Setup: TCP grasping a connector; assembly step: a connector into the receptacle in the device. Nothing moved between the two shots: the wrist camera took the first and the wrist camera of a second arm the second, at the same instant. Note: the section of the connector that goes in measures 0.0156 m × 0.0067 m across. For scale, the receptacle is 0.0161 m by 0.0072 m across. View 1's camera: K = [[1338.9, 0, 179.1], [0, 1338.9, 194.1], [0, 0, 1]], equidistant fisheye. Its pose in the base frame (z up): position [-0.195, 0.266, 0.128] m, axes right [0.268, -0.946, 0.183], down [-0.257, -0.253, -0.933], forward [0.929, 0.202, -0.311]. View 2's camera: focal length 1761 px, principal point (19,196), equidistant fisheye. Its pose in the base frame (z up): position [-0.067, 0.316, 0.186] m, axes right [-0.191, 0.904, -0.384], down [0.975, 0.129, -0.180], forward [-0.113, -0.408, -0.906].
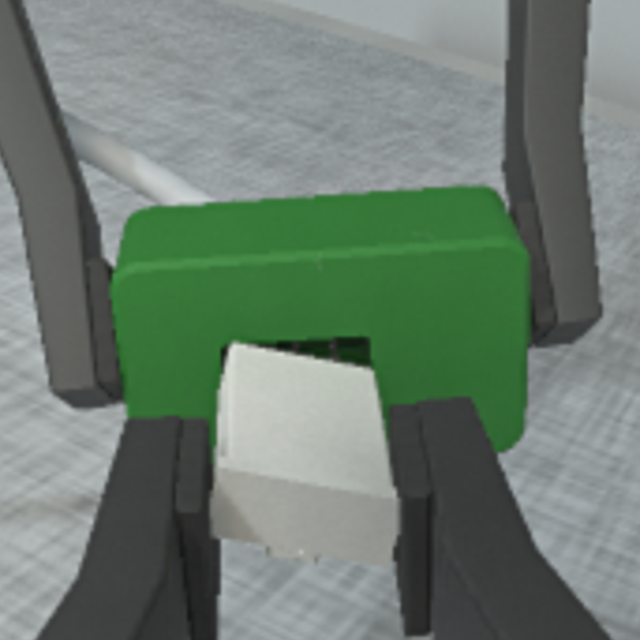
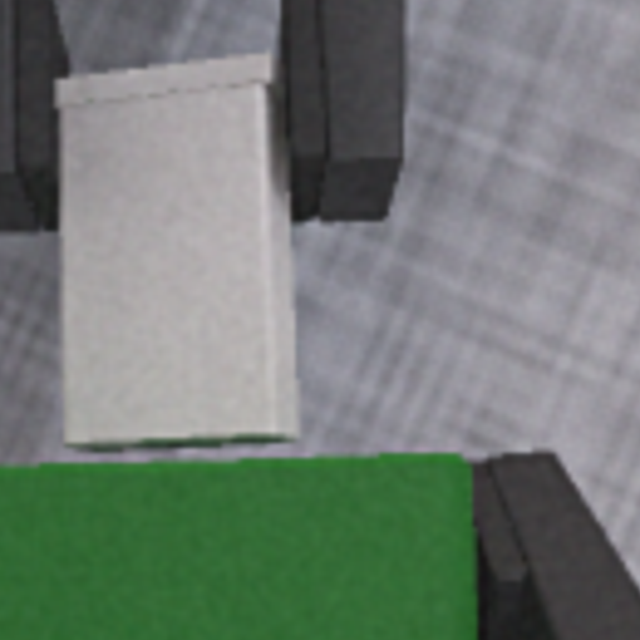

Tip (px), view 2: (181,445)
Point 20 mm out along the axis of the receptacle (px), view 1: (303,472)
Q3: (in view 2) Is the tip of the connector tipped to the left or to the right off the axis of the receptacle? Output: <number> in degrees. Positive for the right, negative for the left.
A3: 0
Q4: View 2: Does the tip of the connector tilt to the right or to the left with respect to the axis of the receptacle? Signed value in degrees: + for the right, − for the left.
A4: 0
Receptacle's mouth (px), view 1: (297,369)
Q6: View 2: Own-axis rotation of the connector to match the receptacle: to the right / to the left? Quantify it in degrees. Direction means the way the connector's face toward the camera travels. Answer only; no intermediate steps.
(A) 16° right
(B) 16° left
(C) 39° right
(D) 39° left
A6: A
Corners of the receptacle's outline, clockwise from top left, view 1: (219,345), (370,335), (372,393), (225,403)
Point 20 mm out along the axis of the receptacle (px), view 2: (173,205)
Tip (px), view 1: (296,383)
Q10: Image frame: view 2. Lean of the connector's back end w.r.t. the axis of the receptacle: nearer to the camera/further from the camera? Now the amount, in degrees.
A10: Nearer, 3°
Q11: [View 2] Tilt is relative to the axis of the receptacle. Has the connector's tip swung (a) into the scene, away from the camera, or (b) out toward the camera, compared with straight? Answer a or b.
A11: a
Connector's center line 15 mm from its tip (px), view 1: (300,453)
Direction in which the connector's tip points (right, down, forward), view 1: [0.05, -0.32, 0.95]
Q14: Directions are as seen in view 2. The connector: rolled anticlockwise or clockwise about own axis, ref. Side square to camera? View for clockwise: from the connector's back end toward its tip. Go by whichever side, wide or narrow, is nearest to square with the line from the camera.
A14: Clockwise
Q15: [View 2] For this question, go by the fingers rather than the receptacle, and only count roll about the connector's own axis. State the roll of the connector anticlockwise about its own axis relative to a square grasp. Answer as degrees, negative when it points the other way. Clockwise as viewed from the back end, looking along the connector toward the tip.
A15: -16
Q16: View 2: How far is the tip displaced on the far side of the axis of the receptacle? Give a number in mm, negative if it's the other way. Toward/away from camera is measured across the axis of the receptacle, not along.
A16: 0
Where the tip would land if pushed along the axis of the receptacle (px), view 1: (295,371)
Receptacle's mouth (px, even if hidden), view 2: (180,482)
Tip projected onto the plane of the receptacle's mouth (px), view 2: (182,482)
